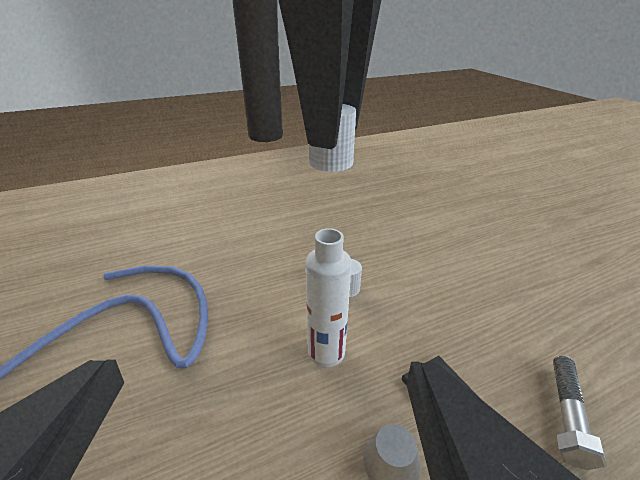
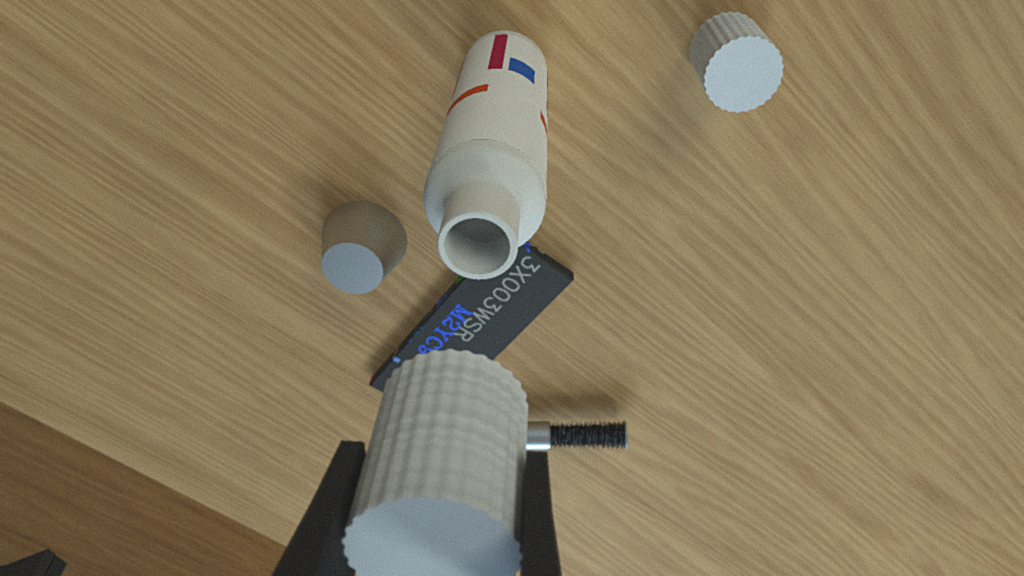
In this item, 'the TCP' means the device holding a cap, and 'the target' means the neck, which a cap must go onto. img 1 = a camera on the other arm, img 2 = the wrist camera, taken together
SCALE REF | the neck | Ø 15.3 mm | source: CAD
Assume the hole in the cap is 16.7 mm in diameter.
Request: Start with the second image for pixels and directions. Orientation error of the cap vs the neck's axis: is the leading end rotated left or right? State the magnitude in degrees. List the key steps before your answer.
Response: Leading end at [455, 404]
20 mm back along its center line: [436, 525]
If it were straight, that would be at [436, 526]
The difference has a component of 0.2 px right
At about 8.51 px/mm, that's 0.2 / 8.51 = 0.0 mm
Its tail end leans asin(0.0 / 20) = 0° that way
Answer: 0°
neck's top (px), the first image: [329, 236]
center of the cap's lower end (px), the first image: [331, 162]
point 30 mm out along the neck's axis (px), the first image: [330, 185]
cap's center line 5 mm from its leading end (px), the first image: [331, 152]
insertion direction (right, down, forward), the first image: [0.00, 0.81, 0.59]
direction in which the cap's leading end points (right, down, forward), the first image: [0.00, 0.81, 0.58]
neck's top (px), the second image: [477, 246]
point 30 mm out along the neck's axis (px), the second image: [460, 350]
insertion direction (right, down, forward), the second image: [0.05, -0.58, 0.81]
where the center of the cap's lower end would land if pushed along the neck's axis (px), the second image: [479, 247]
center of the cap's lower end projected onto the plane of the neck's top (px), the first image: [329, 235]
